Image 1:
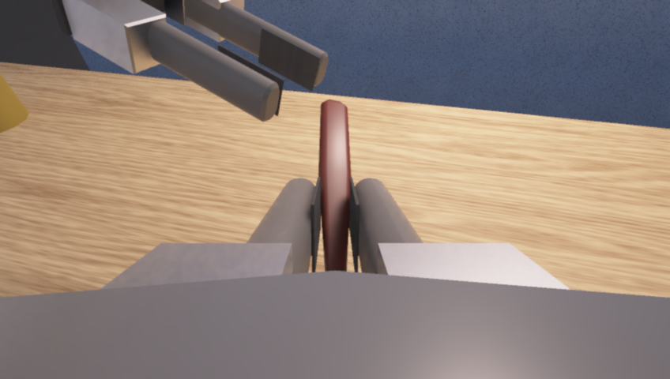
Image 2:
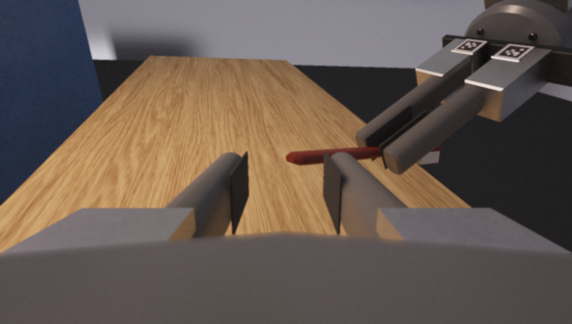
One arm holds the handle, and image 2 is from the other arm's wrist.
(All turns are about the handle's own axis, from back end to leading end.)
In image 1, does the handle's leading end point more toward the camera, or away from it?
Away

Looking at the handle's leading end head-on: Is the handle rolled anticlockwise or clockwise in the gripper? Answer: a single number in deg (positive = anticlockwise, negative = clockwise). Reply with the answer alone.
+15
